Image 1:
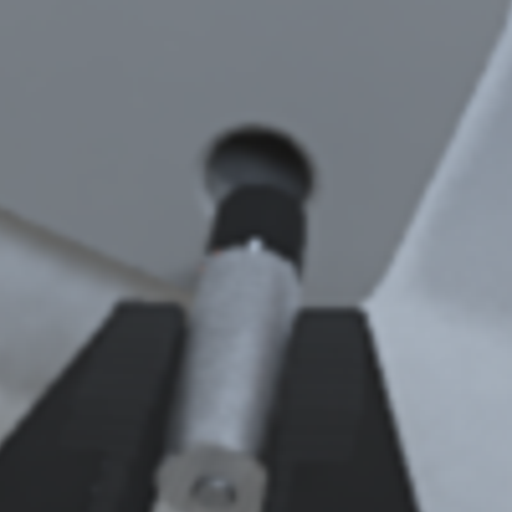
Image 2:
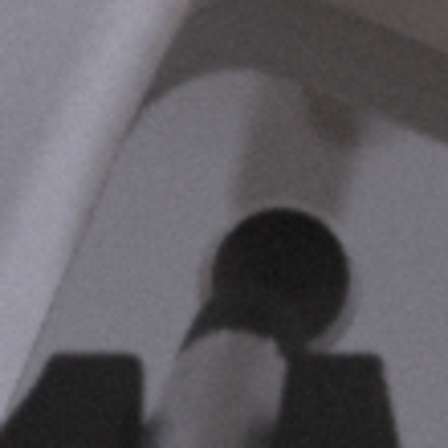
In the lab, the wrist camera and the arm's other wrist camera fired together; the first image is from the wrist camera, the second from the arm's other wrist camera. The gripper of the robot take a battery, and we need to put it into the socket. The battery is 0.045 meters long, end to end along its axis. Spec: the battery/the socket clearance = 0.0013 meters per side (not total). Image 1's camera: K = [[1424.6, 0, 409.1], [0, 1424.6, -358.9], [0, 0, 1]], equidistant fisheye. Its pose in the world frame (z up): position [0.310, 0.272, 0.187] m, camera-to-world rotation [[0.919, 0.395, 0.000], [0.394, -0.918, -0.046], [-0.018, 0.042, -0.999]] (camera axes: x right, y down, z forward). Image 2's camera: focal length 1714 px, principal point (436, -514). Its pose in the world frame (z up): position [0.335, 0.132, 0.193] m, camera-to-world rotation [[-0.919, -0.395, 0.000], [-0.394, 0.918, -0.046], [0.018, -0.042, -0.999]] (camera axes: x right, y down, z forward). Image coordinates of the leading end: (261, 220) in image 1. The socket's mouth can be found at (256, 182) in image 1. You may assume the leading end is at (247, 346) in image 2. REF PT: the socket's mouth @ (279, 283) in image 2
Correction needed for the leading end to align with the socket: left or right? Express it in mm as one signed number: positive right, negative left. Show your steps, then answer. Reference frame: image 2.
Leading end at (247, 346), socket at (279, 283)
Gap along the axis ≈ 11.6 mm
Pushed straight in, it lands at (258, 289)
Its miss has a component of 19.5 px left
Scale that way ≈ 10.72 px/mm
Offset = 19.5 / 10.72 = 1.8 mm
So: 1.8

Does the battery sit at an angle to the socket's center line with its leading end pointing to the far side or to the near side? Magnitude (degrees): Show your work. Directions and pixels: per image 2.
If it were straight, the battery would be seen about 25° from end-on
It's seen about 18° from end-on
Its tail end leans 25 - 18 = 7° to the near side, so its leading end points to the far side
So: 7° to the far side

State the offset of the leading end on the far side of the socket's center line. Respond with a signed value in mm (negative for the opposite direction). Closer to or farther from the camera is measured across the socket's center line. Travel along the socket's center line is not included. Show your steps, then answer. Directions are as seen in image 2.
Image 2: leading end at (247, 346), socket at (279, 283)
Image 1: leading end at (261, 220), socket at (256, 182)
Let g be the gap along the axis, d the offset away from image 2's camera, and s the offset to the right in image 2
s ≈ -1.8 mm
In image 2 it looks 5.3 mm out along the axis: 0.39 g + 0.92 d + 0.01 s = 5.3
In image 1 it looks 4.0 mm out along the axis: 0.43 g - 0.9 d + 0.09 s = 4.0
Solving: g = 11.5 mm, d = 0.9 mm
So: 0.9
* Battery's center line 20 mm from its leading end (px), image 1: (242, 326)
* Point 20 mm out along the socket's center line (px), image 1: (234, 257)
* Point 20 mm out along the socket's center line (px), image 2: (261, 387)
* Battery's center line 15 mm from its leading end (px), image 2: (226, 410)
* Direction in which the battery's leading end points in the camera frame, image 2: [0.00, 0.16, 0.99]
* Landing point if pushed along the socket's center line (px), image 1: (272, 179)

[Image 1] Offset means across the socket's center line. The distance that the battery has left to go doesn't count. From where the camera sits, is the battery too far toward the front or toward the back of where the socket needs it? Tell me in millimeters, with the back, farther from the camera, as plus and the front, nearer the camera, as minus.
-1.0 mm

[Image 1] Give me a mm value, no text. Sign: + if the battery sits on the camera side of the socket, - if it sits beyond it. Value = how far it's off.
1.0
